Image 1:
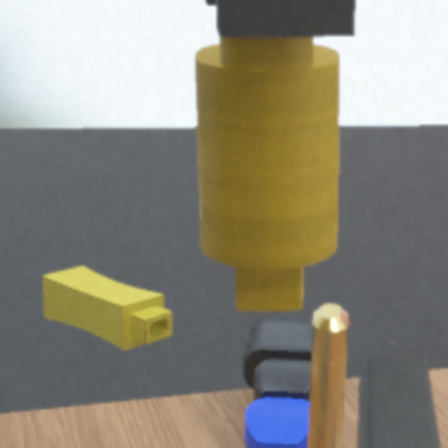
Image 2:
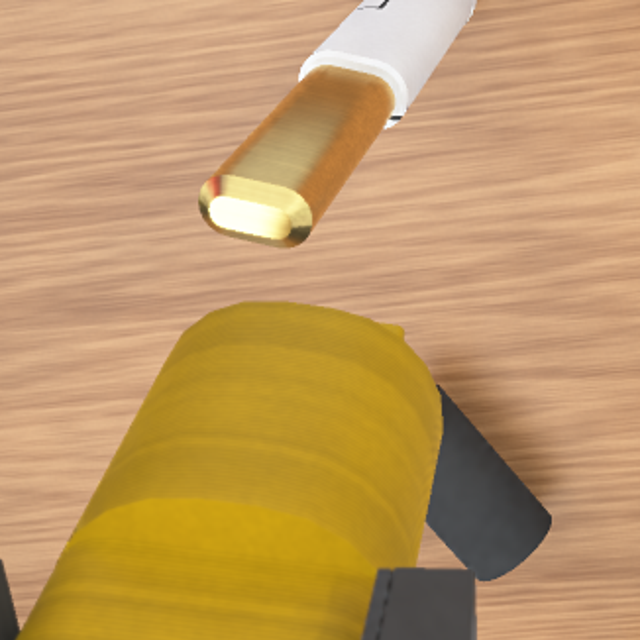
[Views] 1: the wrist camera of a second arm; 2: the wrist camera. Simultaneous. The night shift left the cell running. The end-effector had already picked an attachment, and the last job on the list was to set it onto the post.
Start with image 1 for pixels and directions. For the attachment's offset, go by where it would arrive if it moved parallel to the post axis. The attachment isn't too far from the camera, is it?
No, it isn't.
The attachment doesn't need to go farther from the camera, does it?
Yes, it does.
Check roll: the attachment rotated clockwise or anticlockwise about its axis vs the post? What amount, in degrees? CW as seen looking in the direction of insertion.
anticlockwise, 2.9 degrees
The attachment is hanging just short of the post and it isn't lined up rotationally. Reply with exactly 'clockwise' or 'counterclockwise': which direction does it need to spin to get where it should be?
clockwise
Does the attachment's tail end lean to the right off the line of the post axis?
no
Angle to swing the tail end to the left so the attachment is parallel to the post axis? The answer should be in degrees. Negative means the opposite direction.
-1.9
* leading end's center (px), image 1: [270, 292]
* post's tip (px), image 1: [331, 311]
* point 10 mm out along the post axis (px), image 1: [333, 258]
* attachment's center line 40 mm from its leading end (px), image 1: [267, 54]
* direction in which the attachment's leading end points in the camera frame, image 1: [-0.02, 0.92, 0.39]
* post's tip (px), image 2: [250, 217]
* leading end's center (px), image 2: [320, 362]
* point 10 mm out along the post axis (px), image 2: [218, 257]
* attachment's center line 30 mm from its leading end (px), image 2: [255, 544]
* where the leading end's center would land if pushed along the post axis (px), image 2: [335, 335]
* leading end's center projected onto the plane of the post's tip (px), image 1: [269, 327]
